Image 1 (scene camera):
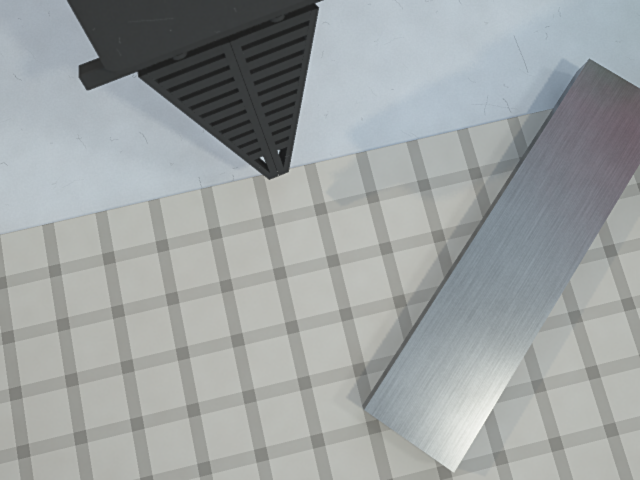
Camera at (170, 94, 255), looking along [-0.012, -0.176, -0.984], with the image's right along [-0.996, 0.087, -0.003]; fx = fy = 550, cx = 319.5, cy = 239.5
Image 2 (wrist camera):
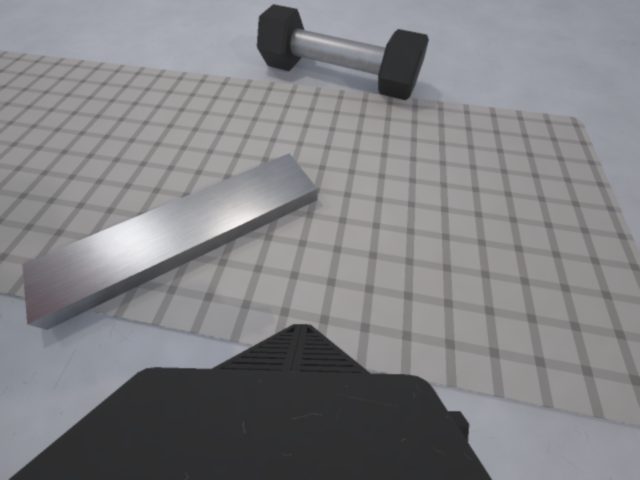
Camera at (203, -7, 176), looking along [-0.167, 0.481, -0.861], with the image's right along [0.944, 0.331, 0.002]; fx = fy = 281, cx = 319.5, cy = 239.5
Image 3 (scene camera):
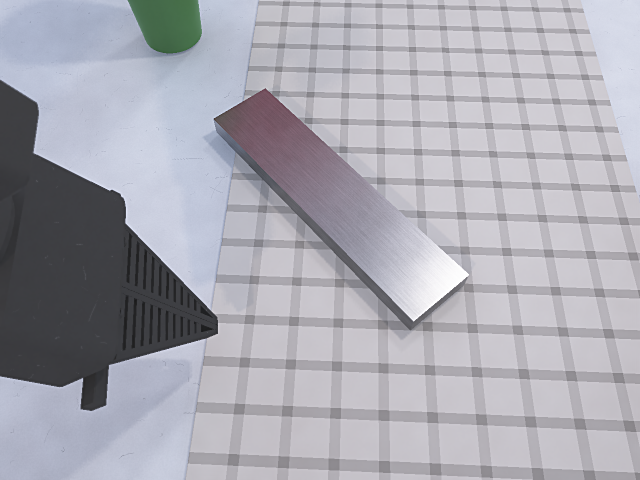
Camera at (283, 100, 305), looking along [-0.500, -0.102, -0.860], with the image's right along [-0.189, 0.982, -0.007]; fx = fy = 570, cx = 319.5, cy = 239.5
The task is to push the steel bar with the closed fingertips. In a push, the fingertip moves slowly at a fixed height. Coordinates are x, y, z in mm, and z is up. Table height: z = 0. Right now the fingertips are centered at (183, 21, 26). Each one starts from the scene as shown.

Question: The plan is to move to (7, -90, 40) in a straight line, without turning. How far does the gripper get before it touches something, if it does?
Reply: All the way

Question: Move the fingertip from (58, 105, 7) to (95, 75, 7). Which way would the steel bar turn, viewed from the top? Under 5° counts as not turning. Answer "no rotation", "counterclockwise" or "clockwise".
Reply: clockwise

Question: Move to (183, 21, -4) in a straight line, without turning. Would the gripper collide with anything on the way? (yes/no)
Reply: yes

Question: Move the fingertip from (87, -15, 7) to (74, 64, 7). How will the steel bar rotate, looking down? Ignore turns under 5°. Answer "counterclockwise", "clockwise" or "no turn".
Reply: clockwise

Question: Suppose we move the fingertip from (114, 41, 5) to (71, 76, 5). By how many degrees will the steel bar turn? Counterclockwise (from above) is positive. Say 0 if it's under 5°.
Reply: 16

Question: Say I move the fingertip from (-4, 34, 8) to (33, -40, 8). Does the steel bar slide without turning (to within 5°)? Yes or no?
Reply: No

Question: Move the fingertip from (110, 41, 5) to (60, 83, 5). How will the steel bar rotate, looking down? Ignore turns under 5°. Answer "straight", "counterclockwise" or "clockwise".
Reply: counterclockwise

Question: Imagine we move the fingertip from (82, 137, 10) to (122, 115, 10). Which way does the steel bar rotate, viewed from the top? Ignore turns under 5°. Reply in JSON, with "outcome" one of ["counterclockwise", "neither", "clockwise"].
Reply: {"outcome": "clockwise"}

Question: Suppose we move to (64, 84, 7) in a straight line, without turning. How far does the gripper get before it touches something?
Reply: About 88 mm

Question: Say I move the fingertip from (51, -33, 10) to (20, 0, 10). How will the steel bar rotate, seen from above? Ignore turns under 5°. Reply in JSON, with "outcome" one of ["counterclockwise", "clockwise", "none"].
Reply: {"outcome": "clockwise"}

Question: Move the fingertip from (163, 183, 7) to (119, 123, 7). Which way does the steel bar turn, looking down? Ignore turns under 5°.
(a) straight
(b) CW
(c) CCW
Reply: a

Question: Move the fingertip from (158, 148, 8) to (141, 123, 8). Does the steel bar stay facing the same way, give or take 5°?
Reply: Yes

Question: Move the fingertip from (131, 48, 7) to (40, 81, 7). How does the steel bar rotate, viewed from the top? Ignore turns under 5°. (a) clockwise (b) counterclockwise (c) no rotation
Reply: b

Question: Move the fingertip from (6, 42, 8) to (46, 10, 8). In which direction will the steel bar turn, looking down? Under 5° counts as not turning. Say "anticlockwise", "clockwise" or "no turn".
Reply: anticlockwise

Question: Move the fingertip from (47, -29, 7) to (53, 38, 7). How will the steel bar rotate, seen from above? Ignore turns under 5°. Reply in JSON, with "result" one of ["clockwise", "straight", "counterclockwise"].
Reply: {"result": "clockwise"}

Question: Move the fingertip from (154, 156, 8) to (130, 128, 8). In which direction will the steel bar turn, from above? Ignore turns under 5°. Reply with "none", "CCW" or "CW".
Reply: none
